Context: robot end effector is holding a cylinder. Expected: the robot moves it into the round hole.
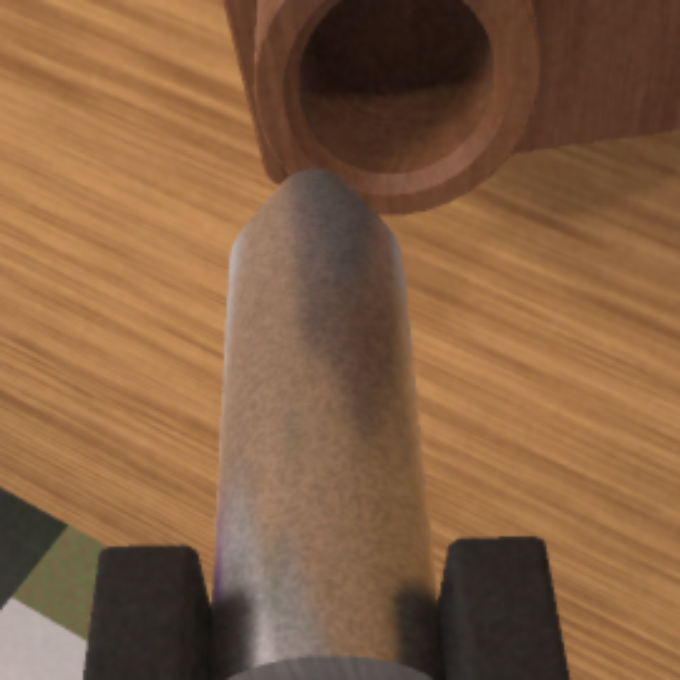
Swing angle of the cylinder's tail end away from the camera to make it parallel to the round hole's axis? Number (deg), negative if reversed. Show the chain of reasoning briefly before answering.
Tip at [314, 208]
50 mm back along its center line: [321, 494]
If it were straight, that would be at [316, 505]
The difference has a component of 10.8 px toward the camera
At about 5.26 px/mm, that's 10.8 / 5.26 = 2.1 mm
Its tail end leans asin(2.1 / 50) = 2° that way, so its tip points away from the camera
Final answer: 2
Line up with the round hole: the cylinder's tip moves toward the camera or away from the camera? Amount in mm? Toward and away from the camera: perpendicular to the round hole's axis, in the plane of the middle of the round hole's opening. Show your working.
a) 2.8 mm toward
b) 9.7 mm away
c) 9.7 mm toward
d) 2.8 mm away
Tip at [314, 208], round hole at [396, 95]
Gap along the axis ≈ 8.9 mm
Pushed straight in, it lands at [314, 166]
Its miss has a component of 66.2 px away from the camera
Scale that way ≈ 6.8 px/mm
Offset = 66.2 / 6.8 = 9.7 mm
Final answer: c
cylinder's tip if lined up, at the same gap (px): [399, 137]
